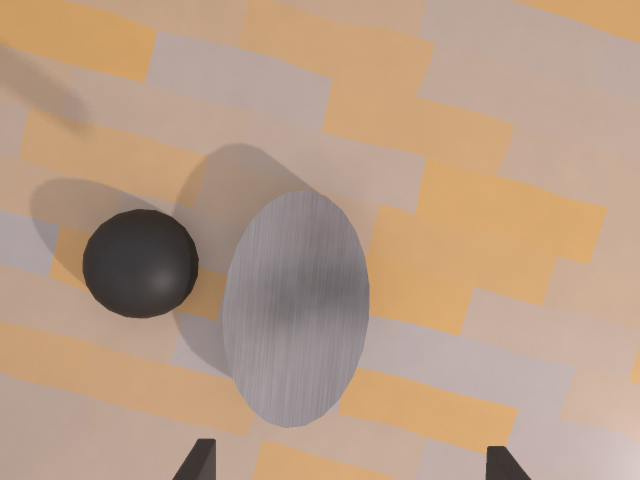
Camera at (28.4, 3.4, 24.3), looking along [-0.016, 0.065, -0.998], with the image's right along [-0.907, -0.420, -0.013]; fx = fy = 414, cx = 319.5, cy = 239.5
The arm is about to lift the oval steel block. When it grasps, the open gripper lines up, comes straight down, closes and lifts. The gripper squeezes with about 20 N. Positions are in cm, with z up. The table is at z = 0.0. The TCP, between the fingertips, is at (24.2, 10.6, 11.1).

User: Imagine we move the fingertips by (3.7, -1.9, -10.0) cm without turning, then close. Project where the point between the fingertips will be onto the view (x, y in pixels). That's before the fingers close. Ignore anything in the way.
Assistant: (295, 302)

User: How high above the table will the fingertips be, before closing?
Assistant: 1.2 cm

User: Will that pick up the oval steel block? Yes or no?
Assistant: Yes

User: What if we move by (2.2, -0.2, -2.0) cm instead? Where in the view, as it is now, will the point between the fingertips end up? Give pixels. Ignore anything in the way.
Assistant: (296, 404)

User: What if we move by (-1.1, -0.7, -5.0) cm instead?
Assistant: (371, 394)

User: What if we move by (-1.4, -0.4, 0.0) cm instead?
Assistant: (394, 473)

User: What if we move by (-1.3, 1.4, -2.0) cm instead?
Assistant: (361, 479)
